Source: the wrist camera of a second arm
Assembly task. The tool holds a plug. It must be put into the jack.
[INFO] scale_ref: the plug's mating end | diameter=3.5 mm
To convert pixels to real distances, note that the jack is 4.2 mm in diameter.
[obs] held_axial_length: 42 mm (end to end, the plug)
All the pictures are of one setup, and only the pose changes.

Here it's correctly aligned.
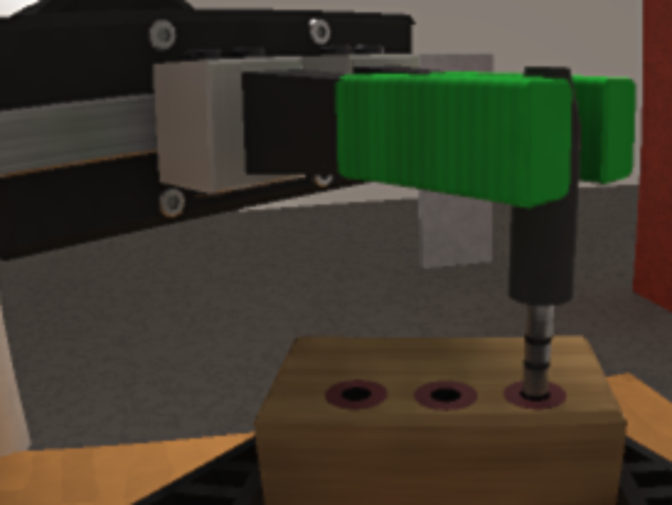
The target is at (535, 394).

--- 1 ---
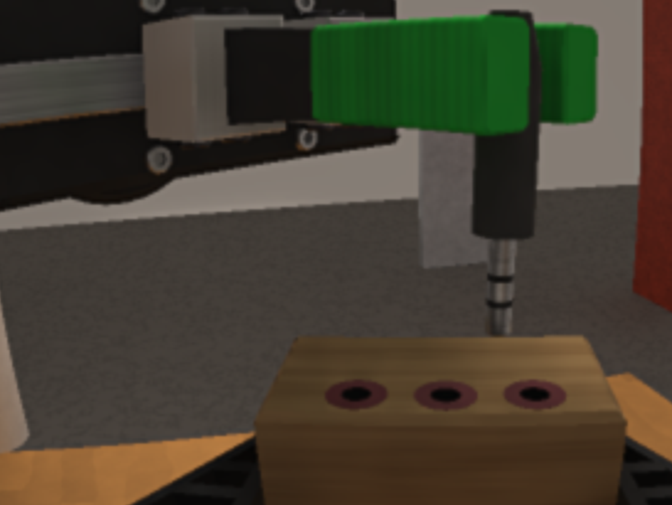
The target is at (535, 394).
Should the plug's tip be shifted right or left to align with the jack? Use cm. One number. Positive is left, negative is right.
-0.54
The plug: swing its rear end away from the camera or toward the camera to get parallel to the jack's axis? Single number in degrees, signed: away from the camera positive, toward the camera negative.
-2
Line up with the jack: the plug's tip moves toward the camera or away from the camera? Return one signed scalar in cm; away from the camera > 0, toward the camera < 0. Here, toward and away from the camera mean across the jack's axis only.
-0.38
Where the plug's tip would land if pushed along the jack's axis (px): (495, 379)
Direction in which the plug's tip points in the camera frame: [-0.02, 0.97, 0.22]
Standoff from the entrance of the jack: 0.69 cm

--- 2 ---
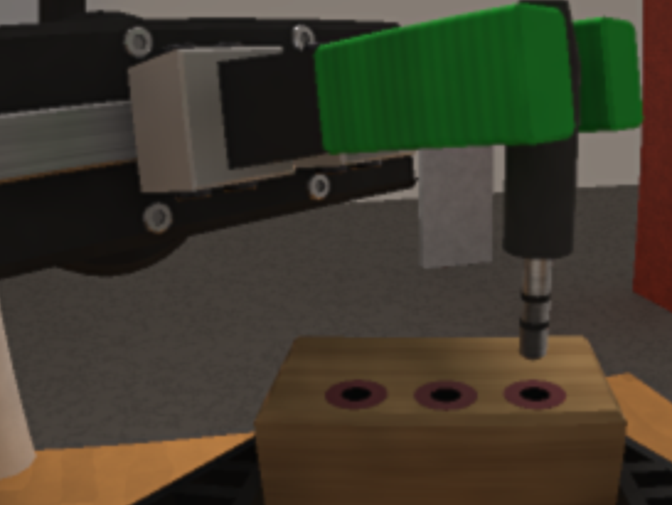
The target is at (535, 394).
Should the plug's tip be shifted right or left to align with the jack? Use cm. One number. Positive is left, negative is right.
-0.06
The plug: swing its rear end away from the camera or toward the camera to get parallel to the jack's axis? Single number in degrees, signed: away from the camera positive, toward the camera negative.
3
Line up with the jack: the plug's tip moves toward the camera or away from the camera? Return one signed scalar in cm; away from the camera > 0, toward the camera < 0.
0.44
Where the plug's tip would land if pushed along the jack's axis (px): (529, 409)
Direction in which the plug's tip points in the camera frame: [0.01, 0.95, 0.30]
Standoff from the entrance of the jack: 0.77 cm

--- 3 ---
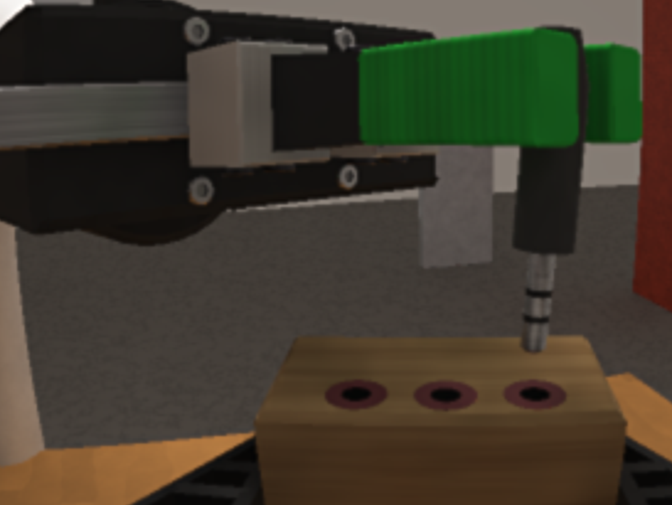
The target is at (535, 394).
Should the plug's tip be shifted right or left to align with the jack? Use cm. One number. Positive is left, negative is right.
-0.07
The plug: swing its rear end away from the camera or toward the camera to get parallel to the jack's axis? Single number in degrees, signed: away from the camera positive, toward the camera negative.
-5
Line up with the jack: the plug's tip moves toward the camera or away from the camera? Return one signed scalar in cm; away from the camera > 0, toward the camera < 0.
-0.29
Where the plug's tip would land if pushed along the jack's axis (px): (530, 384)
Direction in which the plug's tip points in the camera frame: [-0.06, 0.98, 0.18]
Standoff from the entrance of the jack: 0.52 cm
